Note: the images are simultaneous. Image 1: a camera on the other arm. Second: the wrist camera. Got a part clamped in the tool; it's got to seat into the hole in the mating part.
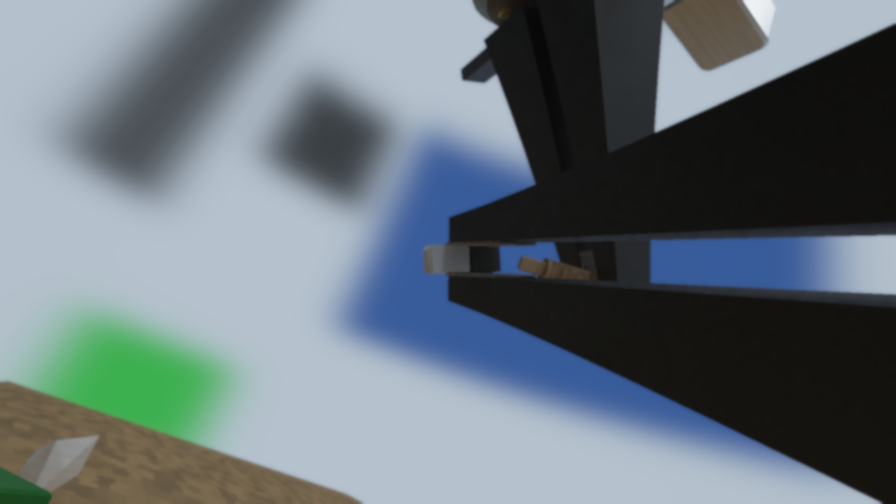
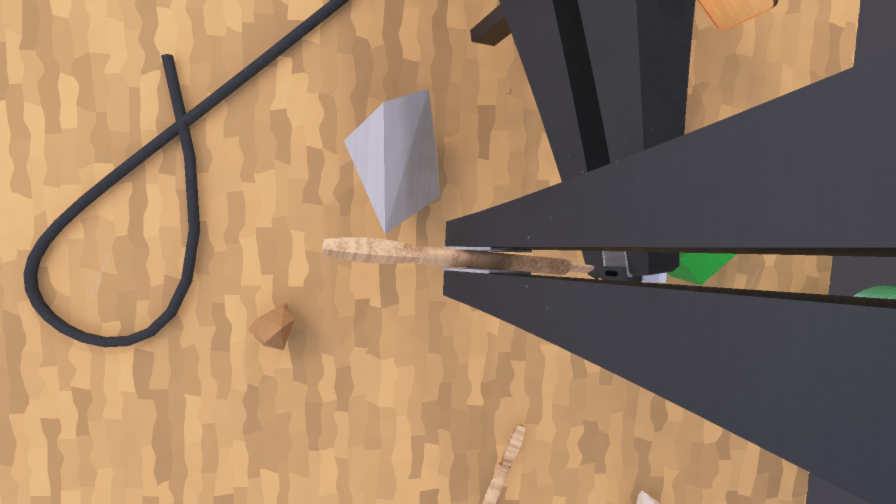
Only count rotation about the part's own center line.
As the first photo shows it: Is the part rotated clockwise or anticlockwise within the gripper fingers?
clockwise
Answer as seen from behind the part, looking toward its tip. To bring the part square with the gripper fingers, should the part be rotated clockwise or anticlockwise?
clockwise
